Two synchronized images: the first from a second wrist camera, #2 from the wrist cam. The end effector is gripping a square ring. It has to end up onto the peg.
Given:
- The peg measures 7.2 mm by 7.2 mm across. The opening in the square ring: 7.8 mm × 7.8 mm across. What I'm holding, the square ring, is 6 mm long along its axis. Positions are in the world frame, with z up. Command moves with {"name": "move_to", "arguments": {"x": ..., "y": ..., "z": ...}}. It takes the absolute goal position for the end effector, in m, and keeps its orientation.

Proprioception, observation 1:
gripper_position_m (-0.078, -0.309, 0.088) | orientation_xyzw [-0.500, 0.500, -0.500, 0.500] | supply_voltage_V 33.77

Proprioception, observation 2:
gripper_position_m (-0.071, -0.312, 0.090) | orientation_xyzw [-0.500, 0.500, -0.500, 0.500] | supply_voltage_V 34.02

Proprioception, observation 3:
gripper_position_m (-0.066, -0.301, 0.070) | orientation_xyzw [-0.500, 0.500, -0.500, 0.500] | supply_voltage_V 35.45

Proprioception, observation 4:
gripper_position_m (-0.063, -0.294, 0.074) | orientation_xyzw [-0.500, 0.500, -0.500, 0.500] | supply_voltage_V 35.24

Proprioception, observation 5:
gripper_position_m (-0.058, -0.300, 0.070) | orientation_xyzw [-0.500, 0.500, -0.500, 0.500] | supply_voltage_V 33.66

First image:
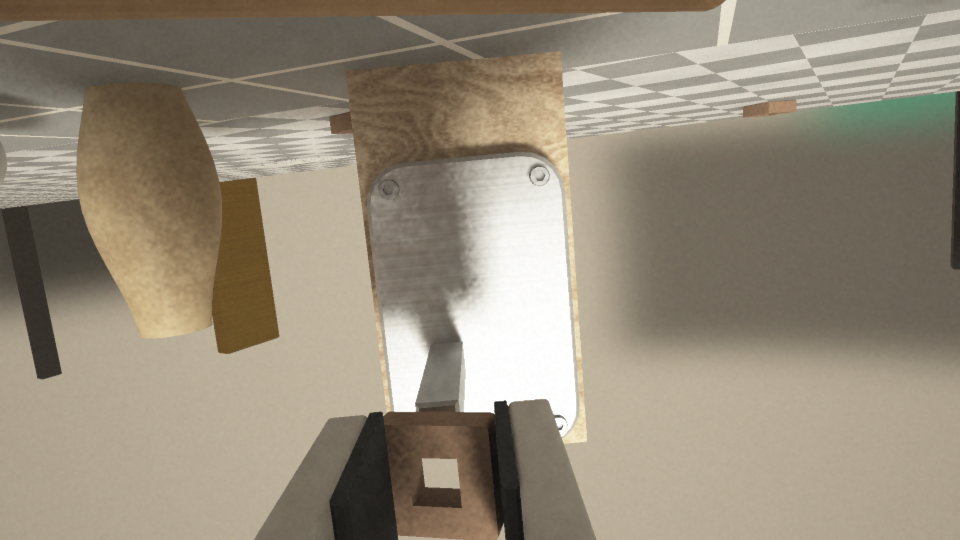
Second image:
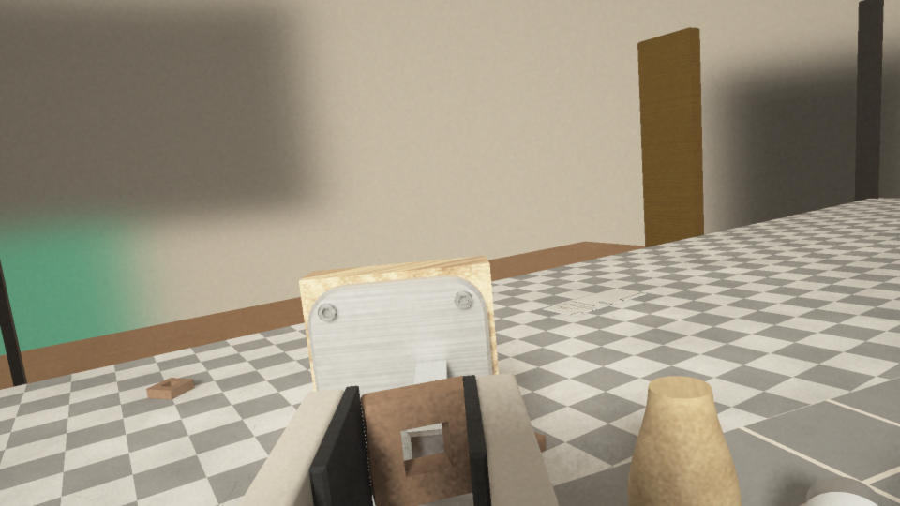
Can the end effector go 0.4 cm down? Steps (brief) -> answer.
Now at (-0.058, -0.300, 0.070)
Move by (0.000, 0.000, -0.004)
x: -0.058 + 0.000 = -0.058
y: -0.300 + 0.000 = -0.300
z: 0.070 - 0.004 = 0.066
=> {"name": "move_to", "arguments": {"x": -0.058, "y": -0.300, "z": 0.066}}
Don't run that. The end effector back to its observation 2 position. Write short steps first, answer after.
Now at (-0.058, -0.300, 0.070)
Move by (-0.013, -0.012, 0.020)
x: -0.058 - 0.013 = -0.071
y: -0.300 - 0.012 = -0.312
z: 0.070 + 0.020 = 0.090
=> {"name": "move_to", "arguments": {"x": -0.071, "y": -0.312, "z": 0.090}}
